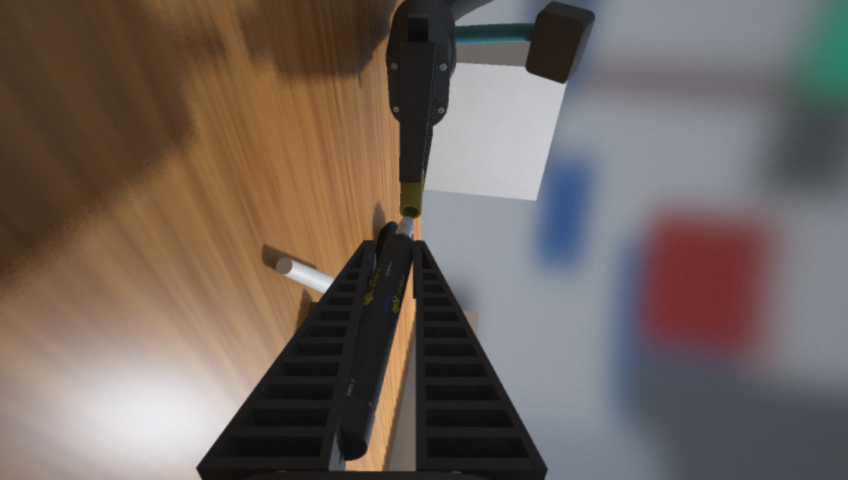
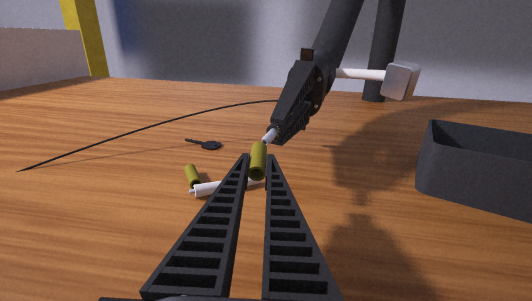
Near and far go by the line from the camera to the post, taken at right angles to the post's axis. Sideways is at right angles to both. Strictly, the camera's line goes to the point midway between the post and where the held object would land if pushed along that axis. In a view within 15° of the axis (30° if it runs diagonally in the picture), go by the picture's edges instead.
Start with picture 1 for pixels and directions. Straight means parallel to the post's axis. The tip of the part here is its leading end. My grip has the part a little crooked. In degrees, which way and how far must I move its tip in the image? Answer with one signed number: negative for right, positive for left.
9°
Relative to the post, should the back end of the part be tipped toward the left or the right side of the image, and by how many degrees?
Toward the right side, 9 degrees
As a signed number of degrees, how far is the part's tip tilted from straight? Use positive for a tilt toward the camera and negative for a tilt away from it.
-17°
